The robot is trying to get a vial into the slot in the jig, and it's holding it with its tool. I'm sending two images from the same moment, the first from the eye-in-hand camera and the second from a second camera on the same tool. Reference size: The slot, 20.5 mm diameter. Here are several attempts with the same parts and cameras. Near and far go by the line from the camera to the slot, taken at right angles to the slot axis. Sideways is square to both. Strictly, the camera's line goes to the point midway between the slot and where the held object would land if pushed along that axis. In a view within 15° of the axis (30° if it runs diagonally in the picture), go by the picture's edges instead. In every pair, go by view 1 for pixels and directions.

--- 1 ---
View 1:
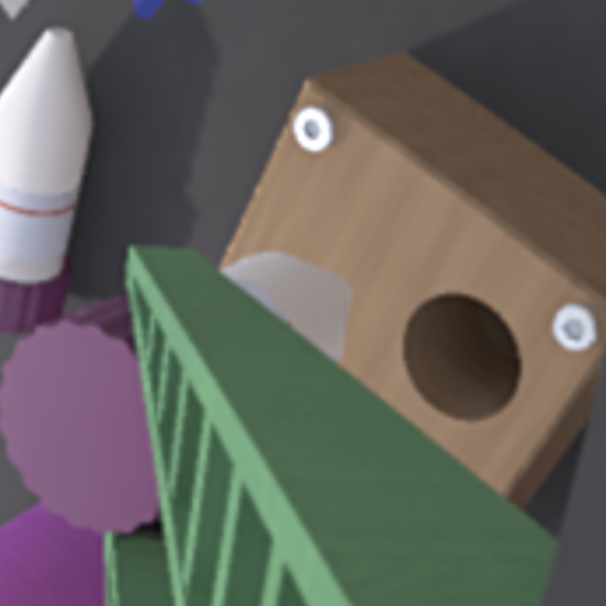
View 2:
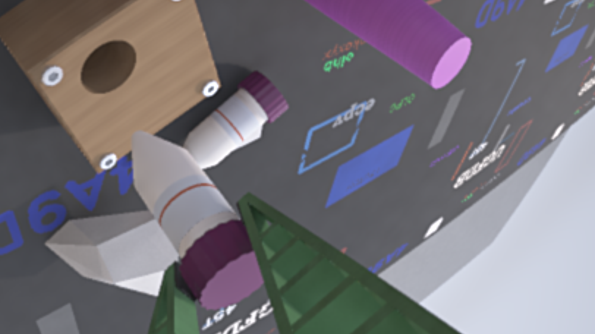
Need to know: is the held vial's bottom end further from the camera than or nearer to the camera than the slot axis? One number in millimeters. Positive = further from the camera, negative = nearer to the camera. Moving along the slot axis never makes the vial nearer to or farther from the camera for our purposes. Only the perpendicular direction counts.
2
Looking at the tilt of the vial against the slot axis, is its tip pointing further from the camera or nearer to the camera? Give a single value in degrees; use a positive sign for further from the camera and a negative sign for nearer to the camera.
5
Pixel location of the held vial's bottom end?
(336, 292)
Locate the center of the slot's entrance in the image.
(460, 357)
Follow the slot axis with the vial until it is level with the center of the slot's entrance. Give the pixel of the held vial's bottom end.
(391, 263)
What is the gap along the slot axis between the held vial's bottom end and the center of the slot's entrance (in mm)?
16

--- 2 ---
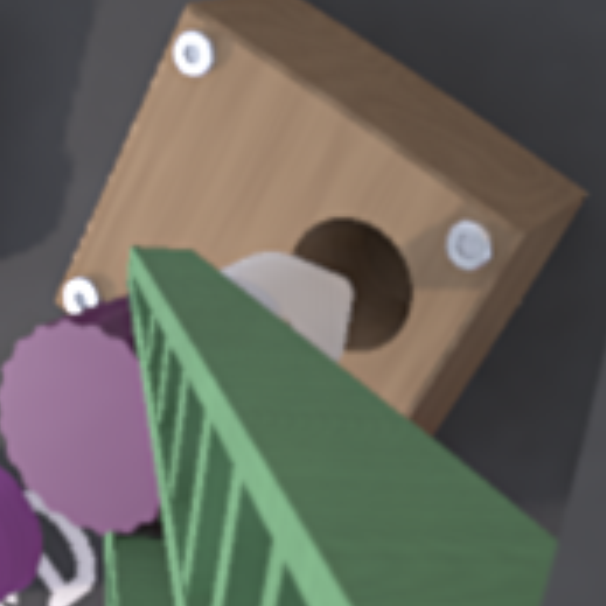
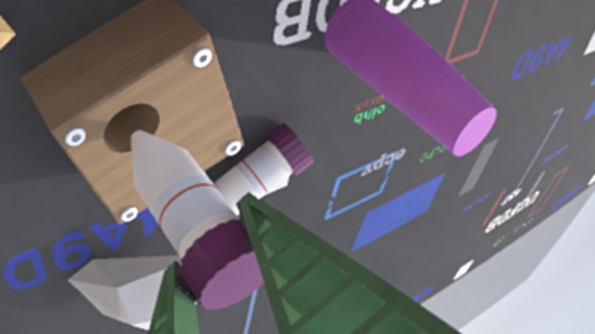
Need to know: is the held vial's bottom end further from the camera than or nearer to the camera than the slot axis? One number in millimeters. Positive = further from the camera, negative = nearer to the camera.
0
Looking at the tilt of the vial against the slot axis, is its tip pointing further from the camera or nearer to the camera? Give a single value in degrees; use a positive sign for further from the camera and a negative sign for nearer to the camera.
0
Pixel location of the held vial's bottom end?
(336, 292)
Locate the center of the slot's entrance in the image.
(349, 285)
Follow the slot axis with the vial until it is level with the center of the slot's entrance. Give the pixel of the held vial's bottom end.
(349, 285)
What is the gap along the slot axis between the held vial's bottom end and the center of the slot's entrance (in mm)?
4

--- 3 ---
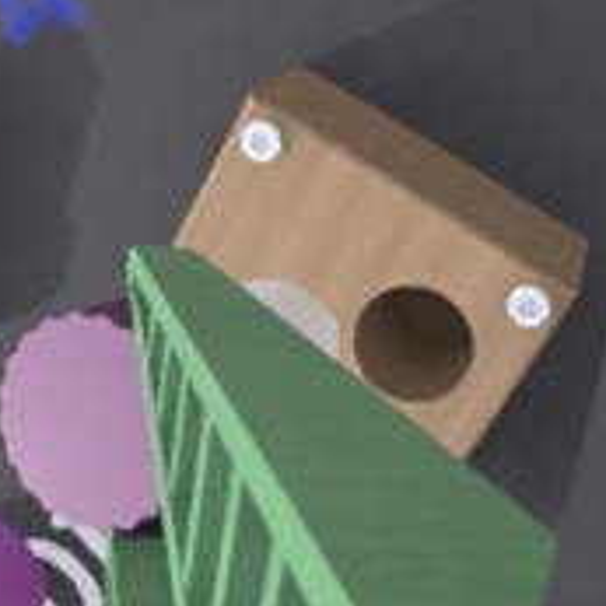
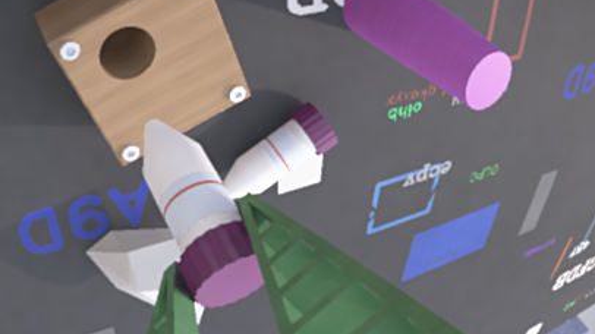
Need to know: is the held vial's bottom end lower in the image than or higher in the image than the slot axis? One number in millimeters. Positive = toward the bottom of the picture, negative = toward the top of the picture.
-10
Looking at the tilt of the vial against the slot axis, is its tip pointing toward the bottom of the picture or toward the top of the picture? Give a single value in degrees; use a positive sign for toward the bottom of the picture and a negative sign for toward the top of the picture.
7
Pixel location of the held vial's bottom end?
(325, 329)
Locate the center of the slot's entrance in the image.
(413, 345)
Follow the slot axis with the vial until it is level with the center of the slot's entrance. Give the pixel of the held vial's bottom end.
(363, 277)
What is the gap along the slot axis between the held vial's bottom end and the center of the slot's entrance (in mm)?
27

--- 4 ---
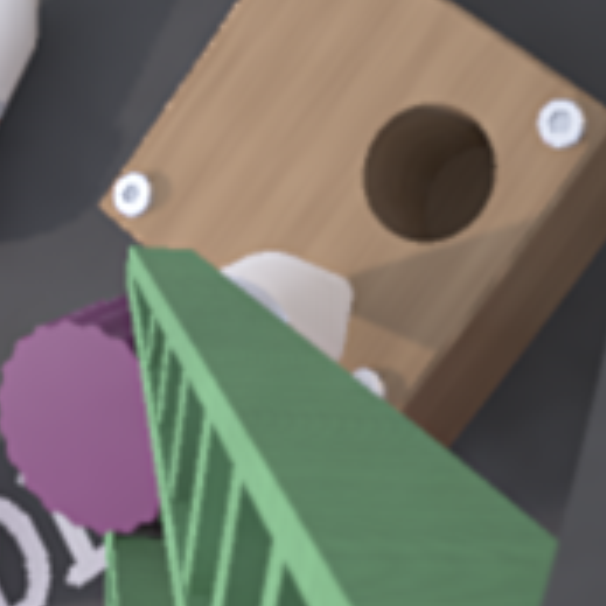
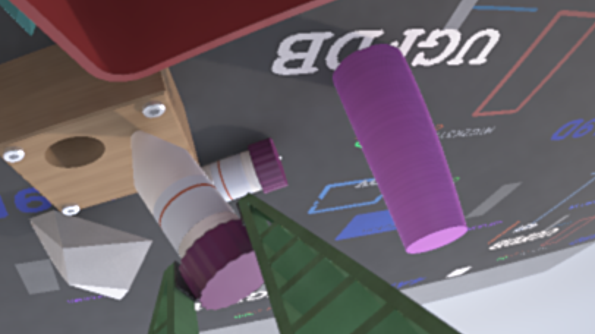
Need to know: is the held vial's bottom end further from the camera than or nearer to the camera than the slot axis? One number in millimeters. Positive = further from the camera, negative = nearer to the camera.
5
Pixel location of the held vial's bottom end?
(336, 292)
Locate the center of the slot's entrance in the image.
(428, 172)
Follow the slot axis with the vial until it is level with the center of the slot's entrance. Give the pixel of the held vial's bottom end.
(339, 293)
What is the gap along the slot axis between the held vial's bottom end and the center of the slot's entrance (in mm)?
1
